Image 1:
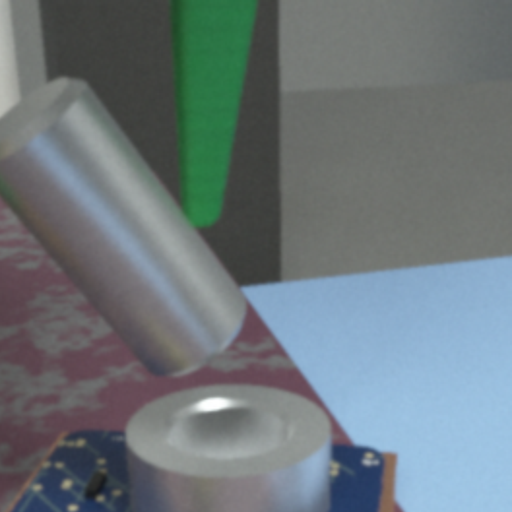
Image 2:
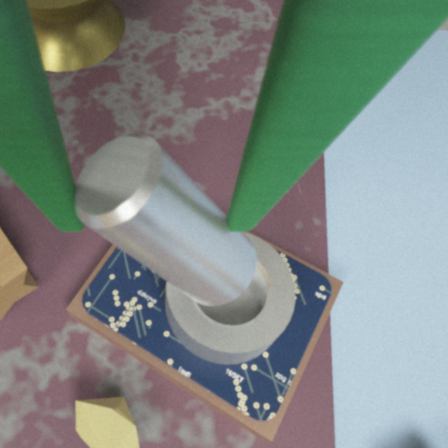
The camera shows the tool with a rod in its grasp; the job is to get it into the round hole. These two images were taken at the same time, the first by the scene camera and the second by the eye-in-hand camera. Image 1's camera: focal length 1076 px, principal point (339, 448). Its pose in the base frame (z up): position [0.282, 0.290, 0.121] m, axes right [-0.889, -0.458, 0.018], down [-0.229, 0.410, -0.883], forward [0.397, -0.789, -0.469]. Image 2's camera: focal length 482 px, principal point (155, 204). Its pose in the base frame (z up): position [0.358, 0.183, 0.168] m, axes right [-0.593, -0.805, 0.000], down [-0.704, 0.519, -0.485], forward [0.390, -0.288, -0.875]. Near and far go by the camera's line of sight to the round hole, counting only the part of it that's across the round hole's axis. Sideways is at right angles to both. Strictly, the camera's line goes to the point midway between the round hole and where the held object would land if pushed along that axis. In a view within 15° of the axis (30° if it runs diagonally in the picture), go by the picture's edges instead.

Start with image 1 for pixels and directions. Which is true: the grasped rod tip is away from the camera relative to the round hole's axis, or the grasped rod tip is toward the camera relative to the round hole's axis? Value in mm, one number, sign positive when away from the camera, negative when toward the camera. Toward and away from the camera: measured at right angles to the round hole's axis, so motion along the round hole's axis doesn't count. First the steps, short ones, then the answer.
Image 1: bottom at (201, 340), round hole at (229, 427)
Image 2: bottom at (221, 268), round hole at (230, 287)
Let g be the gap along the axis, d the offset away from image 1's camera, and s the offset to the right in image 1
s ≈ -4.4 mm
In image 1 it looks 15.8 mm out along the axis: 0.89 g + 0.45 d + 0.01 s = 15.8
In image 2 it looks 3.5 mm out along the axis: 0.36 g + 0.93 d + 0.09 s = 3.5
Solving: g = 19.5 mm, d = -3.4 mm
Final answer: -3.4
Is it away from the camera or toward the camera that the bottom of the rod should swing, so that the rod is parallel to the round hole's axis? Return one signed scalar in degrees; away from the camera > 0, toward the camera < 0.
-7
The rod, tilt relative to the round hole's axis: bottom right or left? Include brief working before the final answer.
Bottom at (201, 340)
30 mm back along its center line: (97, 209)
If it were straight, that would be at (194, 173)
The difference has a component of 98.0 px left
At about 6.1 px/mm, that's 98.0 / 6.1 = 16.1 mm
Its back end leans asin(16.1 / 30) = 32° that way, so its bottom points right
Final answer: right
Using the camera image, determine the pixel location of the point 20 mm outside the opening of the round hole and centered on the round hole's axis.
(225, 329)
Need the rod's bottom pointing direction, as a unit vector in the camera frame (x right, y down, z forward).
[0.50, 0.67, 0.55]
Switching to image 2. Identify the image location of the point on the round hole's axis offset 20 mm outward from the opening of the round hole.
(240, 262)
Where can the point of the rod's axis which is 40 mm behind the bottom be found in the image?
(136, 196)
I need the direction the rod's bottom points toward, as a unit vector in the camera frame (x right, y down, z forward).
[0.54, 0.47, 0.70]
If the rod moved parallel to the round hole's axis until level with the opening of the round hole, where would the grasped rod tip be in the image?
(213, 292)
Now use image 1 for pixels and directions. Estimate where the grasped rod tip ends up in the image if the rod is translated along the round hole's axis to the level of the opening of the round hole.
(205, 435)
